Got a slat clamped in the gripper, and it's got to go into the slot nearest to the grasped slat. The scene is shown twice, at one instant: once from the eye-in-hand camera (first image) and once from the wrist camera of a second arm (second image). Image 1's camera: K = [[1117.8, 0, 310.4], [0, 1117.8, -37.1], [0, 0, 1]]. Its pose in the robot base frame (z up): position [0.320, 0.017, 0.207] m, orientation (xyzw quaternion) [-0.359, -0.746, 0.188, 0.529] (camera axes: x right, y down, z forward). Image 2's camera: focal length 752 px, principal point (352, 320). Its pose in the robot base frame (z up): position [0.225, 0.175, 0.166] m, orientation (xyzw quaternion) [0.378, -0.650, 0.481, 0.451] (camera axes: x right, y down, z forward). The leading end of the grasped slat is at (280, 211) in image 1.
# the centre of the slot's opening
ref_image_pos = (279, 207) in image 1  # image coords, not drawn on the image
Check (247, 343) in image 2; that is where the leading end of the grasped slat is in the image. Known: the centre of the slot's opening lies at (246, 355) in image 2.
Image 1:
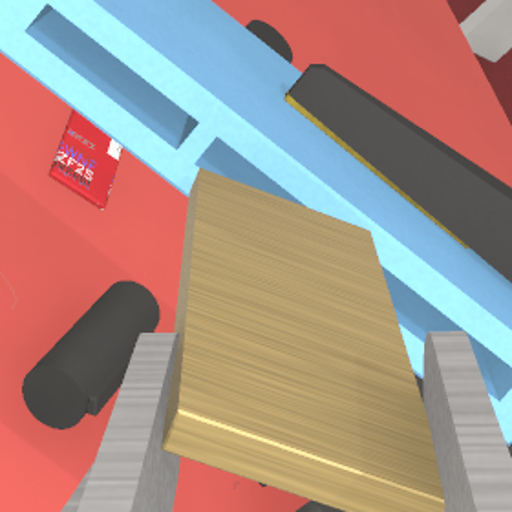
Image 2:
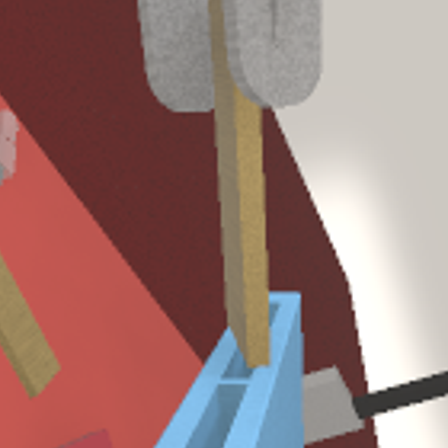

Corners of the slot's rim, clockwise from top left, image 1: (216, 136), (363, 251), (341, 278), (194, 163)
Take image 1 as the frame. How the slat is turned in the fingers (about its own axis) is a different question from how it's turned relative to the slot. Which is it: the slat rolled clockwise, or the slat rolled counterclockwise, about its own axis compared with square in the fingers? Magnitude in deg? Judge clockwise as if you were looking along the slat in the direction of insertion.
23 degrees clockwise
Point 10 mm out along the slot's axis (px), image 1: (279, 235)
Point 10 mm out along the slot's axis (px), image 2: (244, 299)
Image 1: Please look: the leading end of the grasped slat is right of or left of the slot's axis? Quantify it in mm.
0.1 mm right
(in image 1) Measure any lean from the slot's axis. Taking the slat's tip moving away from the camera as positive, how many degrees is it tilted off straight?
-2°
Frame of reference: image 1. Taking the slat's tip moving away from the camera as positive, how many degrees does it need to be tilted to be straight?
2°
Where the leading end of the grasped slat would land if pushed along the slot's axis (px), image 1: (280, 205)
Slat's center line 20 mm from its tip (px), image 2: (241, 230)
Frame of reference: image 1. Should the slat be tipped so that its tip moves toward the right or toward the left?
Its tip should move toward the right.
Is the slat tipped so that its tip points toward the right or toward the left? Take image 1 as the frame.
Its tip points toward the left.
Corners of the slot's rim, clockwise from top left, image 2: (242, 335), (267, 335), (250, 378), (220, 378)
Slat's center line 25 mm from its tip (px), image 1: (289, 298)
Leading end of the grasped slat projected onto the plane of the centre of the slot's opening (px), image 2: (247, 355)
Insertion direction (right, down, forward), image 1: [-0.03, -0.12, 0.99]
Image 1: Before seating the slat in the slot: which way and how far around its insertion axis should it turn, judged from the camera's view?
clockwise 17°
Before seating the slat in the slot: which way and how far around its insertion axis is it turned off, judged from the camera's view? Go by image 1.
counterclockwise 17°
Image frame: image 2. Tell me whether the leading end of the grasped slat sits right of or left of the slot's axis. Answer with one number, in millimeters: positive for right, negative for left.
+0.3
